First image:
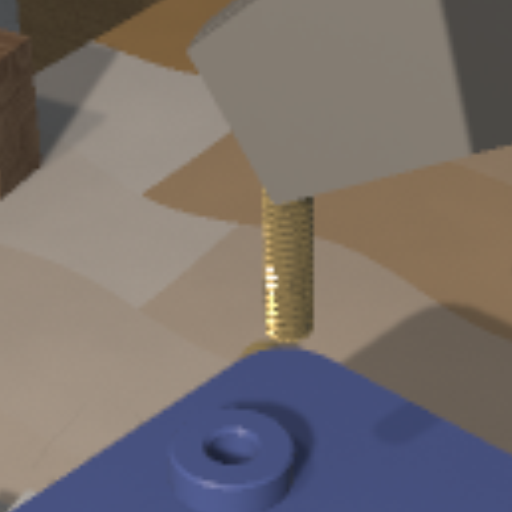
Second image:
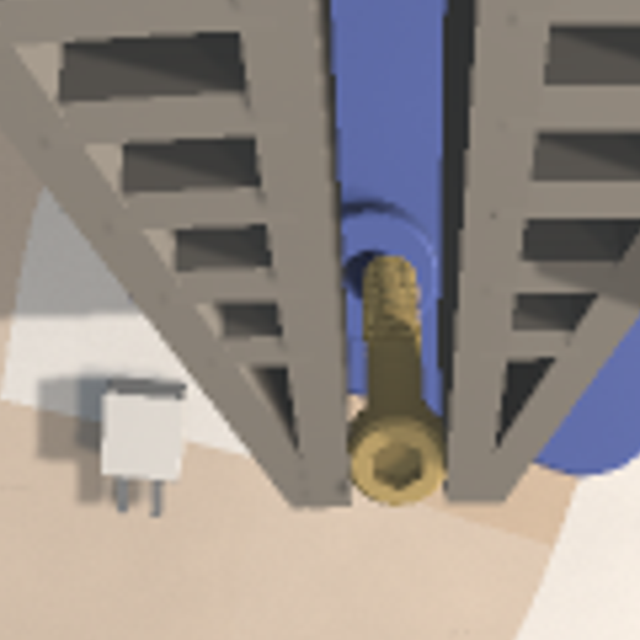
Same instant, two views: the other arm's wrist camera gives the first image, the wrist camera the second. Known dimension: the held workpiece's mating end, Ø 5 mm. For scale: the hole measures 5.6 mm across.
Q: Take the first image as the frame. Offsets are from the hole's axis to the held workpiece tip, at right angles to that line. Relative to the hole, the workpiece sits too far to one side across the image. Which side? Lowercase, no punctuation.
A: right

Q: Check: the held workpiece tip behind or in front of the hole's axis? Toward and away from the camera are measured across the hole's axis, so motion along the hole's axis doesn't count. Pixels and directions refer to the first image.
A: in front

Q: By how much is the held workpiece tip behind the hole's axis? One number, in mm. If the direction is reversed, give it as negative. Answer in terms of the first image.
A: -3.8

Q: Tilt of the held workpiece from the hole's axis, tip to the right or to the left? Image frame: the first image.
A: right

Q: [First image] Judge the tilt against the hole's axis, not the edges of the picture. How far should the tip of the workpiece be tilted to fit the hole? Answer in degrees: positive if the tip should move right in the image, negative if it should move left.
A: -3.6°

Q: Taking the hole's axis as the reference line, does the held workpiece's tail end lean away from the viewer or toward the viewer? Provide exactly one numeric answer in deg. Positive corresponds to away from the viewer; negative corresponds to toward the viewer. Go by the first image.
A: 0.9

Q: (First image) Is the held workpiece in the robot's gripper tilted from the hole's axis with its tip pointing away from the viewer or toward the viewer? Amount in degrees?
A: toward, 0.9°

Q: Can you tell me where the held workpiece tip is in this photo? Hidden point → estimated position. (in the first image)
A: (289, 330)

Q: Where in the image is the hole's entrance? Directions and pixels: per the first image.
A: (231, 445)

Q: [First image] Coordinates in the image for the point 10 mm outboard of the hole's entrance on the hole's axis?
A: (233, 368)

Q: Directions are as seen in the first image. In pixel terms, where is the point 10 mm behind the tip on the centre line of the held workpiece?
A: (288, 236)

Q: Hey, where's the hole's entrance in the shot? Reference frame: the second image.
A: (368, 277)

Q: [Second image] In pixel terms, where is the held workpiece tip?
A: (390, 277)

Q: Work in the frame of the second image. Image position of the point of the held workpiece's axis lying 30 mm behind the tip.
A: (396, 438)

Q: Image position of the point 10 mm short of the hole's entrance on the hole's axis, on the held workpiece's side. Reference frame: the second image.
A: (368, 313)

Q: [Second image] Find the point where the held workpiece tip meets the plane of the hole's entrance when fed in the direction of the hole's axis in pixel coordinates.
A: (387, 218)

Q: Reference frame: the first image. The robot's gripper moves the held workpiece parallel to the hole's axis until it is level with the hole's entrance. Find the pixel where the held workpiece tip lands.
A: (281, 468)

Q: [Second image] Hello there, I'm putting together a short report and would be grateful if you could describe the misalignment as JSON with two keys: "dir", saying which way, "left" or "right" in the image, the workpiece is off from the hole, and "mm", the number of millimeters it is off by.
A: {"dir": "right", "mm": 2.1}

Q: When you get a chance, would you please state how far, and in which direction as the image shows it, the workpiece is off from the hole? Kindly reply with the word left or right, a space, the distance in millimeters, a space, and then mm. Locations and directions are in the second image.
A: right 2.1 mm

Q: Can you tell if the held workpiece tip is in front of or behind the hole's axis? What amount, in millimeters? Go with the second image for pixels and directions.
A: in front, 6.5 mm
